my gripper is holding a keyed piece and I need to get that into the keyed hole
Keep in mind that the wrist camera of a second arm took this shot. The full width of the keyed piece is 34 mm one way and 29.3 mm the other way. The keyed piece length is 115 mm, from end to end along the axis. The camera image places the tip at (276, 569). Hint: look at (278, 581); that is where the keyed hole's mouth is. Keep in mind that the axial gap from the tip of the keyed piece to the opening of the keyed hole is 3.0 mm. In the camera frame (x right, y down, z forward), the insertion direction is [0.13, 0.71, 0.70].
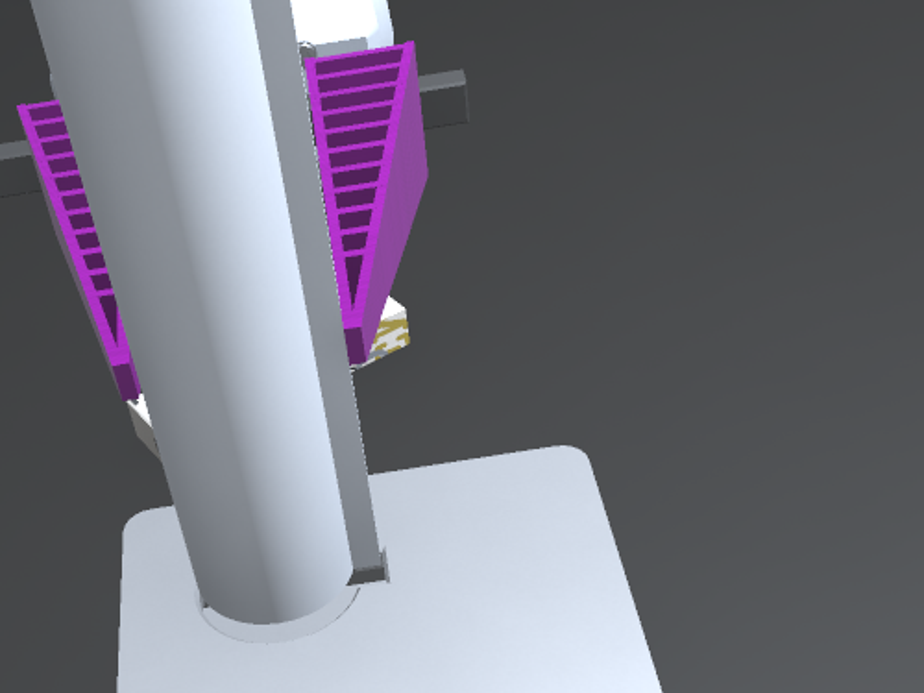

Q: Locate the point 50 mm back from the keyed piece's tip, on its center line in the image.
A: (224, 346)
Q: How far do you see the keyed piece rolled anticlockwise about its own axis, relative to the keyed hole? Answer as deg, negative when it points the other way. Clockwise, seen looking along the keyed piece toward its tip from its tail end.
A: 0
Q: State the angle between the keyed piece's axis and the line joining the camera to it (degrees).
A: 47°
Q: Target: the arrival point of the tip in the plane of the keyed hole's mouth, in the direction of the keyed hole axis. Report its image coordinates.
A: (278, 581)
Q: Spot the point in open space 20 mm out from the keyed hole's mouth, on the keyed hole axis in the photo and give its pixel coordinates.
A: (259, 500)
